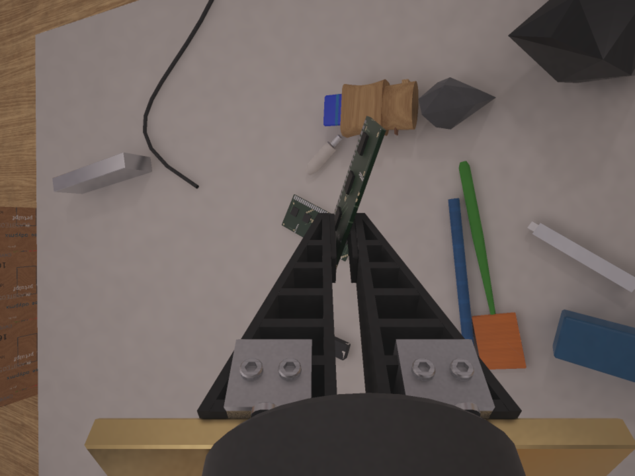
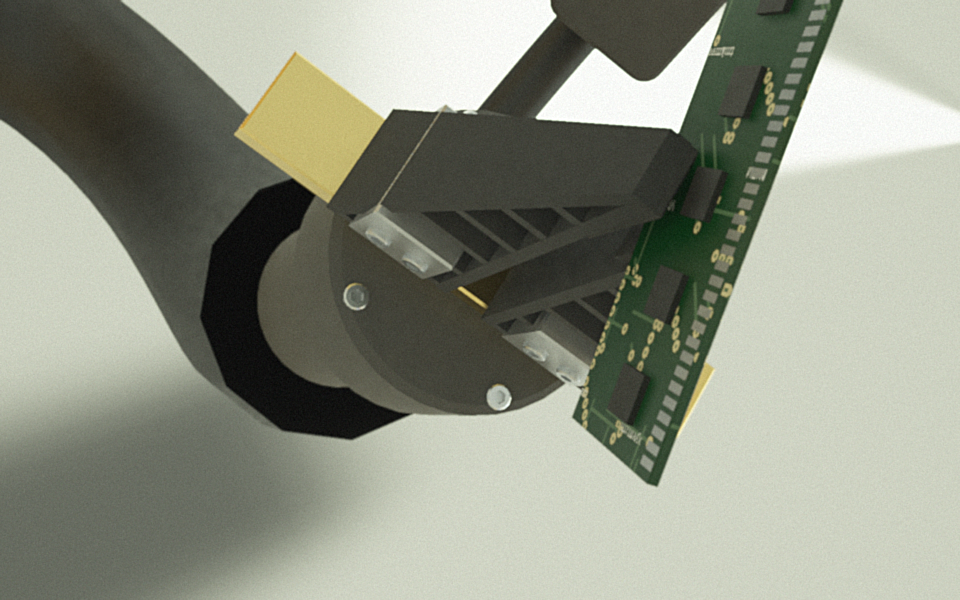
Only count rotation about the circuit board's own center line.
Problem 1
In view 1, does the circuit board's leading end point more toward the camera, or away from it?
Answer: Away
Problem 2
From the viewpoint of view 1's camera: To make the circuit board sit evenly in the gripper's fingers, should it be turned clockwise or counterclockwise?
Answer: Counterclockwise
